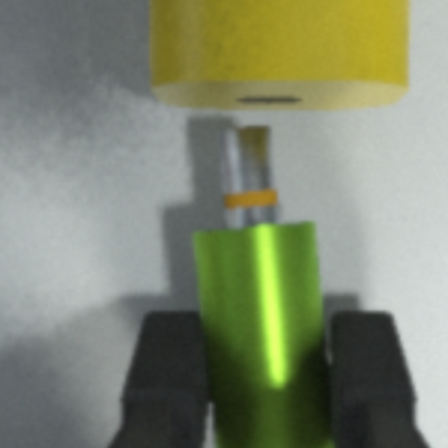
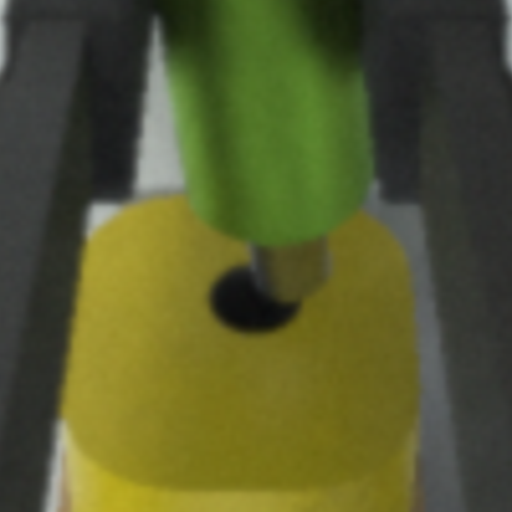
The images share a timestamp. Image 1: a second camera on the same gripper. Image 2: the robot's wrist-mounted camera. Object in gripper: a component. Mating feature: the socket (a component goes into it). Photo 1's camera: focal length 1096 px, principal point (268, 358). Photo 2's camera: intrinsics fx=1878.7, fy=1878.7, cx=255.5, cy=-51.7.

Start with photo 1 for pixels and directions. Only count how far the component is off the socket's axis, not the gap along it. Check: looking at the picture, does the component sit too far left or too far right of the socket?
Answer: Too far left
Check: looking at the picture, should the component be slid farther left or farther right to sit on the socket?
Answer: Farther right
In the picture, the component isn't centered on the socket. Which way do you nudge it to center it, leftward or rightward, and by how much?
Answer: Rightward, 3 mm
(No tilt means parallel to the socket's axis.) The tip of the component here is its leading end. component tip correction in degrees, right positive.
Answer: 6
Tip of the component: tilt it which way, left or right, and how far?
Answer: 6° to the right
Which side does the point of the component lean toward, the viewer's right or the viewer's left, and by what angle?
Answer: The viewer's left, 6°
